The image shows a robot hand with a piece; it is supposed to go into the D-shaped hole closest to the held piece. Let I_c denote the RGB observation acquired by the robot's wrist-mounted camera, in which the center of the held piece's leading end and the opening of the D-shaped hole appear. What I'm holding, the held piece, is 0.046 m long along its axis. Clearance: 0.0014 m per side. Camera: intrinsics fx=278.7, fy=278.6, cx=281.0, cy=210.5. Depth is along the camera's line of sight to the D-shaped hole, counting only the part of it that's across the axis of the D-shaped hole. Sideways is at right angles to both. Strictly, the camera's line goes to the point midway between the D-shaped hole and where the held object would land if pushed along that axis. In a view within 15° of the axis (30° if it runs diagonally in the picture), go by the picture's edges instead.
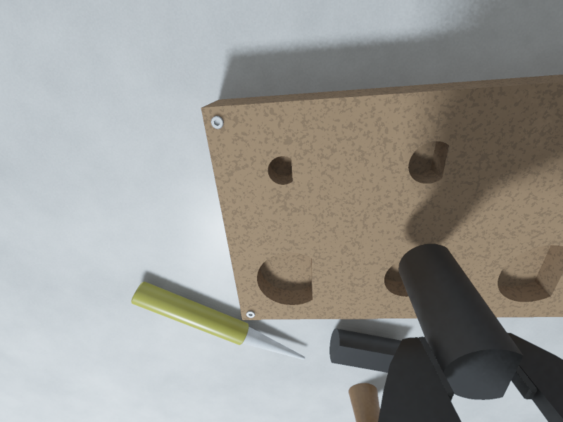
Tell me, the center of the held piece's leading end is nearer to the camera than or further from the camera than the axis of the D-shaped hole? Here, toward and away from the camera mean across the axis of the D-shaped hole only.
Nearer
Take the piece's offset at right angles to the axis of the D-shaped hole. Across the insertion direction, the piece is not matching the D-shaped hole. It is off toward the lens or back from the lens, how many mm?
Toward the lens, 17.7 mm.
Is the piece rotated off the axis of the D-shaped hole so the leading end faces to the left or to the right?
Right
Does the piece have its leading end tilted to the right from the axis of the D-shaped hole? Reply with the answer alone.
Yes
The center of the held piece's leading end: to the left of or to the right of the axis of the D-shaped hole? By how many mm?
Right, 8.6 mm
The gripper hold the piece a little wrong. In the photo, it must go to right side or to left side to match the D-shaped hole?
Left side
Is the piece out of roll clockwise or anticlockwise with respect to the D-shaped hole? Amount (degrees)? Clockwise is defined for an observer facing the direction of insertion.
Anticlockwise, 1°
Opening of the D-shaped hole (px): [410, 277]
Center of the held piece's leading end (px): [426, 265]
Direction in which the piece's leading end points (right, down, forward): [0.11, -0.47, 0.88]
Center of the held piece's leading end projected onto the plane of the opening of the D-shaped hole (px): [413, 244]
